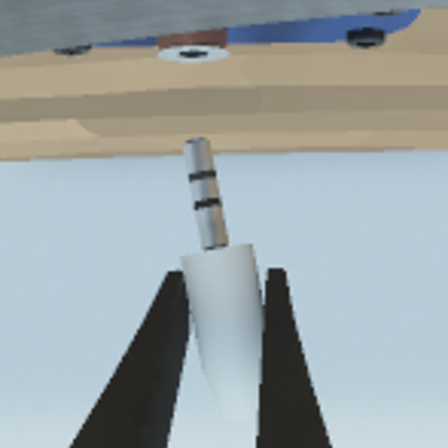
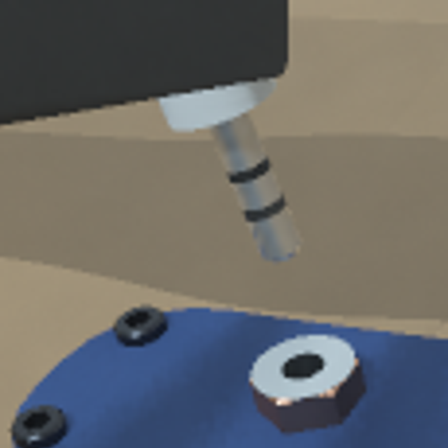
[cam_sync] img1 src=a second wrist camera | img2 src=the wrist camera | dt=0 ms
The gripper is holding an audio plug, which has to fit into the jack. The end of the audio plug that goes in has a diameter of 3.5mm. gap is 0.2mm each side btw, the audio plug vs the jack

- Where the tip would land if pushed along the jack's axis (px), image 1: [193, 56]
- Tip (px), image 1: [195, 139]
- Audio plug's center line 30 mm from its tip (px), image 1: [240, 377]
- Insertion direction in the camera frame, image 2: [0.19, 0.92, 0.35]
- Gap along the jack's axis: 10.7 mm
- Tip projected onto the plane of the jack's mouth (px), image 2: [310, 357]
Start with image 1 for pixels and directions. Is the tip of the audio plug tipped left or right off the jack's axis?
Left
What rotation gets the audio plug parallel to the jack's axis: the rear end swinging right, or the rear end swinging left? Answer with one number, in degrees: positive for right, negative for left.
-10
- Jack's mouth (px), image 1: [193, 53]
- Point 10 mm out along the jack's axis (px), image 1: [194, 132]
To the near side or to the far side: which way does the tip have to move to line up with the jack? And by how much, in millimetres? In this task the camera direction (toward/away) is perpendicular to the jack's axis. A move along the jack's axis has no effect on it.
Near side, 1.4 mm
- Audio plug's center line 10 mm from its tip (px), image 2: [240, 148]
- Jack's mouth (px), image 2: [303, 366]
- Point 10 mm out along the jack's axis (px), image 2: [277, 270]
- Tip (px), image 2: [283, 254]
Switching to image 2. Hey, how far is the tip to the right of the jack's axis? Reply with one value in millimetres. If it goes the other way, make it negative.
0.8
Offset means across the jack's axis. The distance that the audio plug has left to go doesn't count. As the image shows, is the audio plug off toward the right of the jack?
Yes
